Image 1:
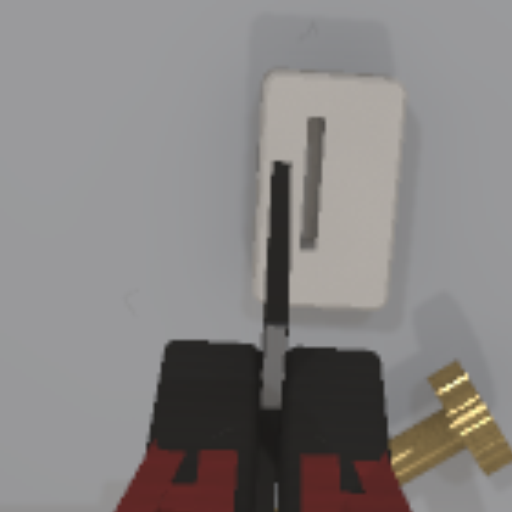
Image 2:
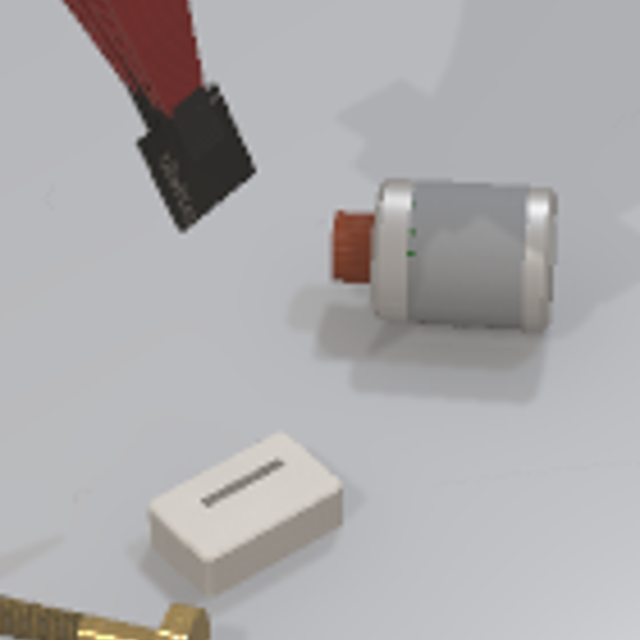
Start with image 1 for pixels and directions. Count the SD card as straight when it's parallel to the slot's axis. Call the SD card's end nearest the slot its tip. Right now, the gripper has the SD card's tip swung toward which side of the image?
Right
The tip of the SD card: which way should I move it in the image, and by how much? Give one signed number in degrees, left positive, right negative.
2.9°
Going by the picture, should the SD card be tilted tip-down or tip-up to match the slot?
tip-down
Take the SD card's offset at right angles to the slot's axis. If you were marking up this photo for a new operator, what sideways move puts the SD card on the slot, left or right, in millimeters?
Right, 9.4 mm
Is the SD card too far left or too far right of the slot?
left
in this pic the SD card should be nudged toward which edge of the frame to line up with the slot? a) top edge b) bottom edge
b
